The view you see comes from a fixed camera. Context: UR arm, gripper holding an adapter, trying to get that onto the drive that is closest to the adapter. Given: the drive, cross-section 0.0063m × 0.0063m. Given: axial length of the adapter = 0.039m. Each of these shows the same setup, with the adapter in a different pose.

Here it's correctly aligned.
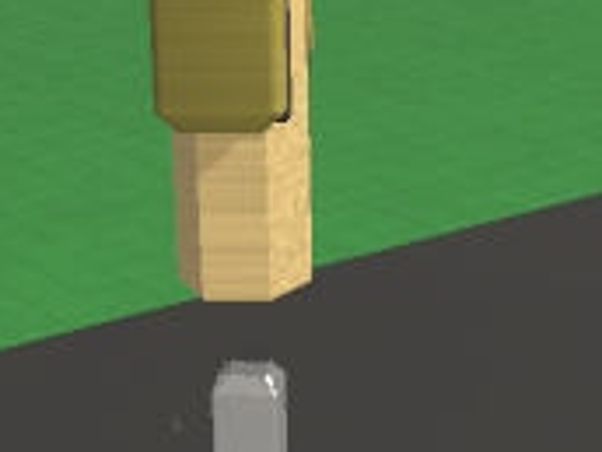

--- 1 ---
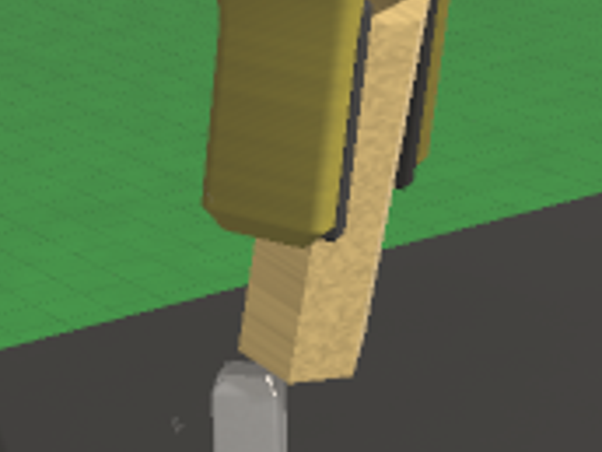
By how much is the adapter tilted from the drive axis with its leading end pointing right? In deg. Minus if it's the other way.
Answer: -9

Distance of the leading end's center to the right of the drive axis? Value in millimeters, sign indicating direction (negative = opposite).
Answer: 5.1

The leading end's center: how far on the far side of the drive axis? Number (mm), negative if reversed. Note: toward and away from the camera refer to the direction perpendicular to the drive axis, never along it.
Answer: -0.3
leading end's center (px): [301, 345]
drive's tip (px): [248, 368]
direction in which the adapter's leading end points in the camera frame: [-0.07, 0.73, 0.68]
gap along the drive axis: 2.3 mm

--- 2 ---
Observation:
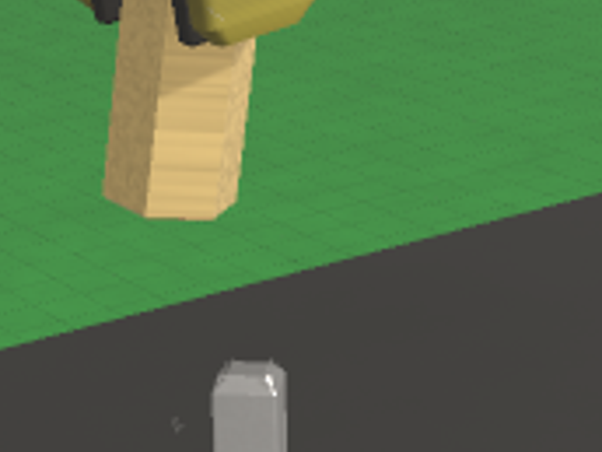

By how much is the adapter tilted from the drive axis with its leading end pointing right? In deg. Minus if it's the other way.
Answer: -9

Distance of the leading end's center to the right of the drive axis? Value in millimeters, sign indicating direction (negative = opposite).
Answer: -6.8

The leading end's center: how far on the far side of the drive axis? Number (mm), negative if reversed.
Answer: 0.9
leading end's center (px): [169, 201]
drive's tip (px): [248, 368]
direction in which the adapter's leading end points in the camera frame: [-0.09, 0.90, 0.43]
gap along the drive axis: 16.8 mm
